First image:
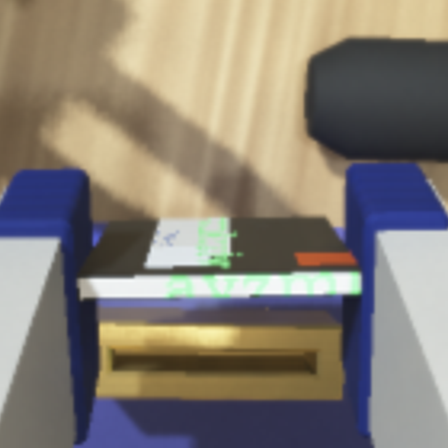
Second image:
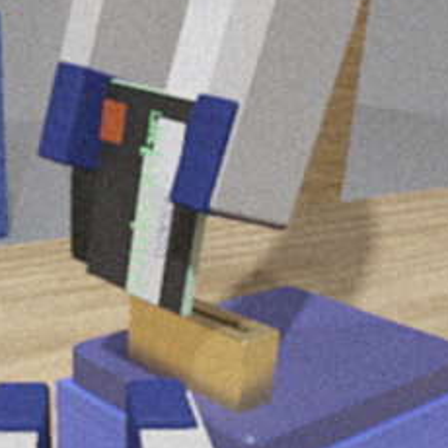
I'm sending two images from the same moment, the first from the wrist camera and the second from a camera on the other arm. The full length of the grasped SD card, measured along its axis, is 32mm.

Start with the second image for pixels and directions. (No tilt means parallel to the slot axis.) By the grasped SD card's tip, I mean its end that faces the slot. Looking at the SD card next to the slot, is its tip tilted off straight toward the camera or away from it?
Its tip is tilted off toward the camera.

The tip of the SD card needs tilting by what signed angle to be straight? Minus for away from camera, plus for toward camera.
-2°

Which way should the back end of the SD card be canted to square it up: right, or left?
It should be canted left.

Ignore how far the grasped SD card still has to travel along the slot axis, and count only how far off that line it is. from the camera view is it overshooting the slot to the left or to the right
to the left

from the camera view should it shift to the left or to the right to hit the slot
to the right

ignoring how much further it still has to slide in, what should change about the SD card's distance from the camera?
make it farther

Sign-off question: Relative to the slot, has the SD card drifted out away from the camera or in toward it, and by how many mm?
In toward the camera, 11.5 mm
